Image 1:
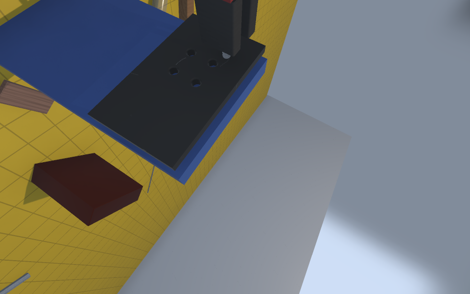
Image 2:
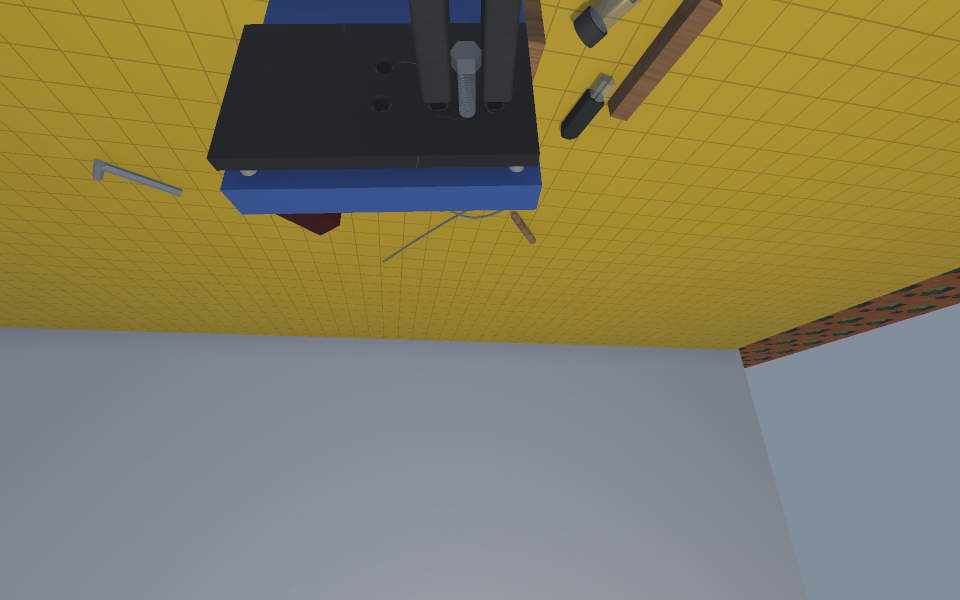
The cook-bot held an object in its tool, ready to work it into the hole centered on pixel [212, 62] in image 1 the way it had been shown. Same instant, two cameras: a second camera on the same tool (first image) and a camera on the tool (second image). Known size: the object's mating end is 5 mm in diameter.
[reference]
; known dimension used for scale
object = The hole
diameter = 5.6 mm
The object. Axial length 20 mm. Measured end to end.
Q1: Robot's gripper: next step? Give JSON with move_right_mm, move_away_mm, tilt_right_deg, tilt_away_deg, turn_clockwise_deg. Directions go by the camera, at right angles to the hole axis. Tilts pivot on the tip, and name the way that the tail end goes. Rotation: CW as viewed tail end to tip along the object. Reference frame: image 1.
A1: {"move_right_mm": -8.7, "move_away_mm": -4.7, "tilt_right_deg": 0, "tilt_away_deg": 0, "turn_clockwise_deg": 0}
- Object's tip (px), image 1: (226, 55)
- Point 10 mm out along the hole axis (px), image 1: (211, 49)
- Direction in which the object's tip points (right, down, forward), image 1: [-0.01, 0.39, 0.92]
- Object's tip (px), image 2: (467, 112)
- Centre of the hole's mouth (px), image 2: (438, 102)
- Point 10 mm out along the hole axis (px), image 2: (435, 73)
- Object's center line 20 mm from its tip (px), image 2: (465, 50)
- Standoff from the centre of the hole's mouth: 0.2 mm
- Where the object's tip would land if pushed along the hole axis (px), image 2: (467, 112)
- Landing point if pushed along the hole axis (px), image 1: (226, 56)
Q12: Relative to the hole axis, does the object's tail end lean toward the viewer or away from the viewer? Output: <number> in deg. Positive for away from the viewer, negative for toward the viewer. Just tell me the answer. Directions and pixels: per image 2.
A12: 0
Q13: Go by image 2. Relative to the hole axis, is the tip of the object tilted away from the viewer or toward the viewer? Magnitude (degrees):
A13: 0°
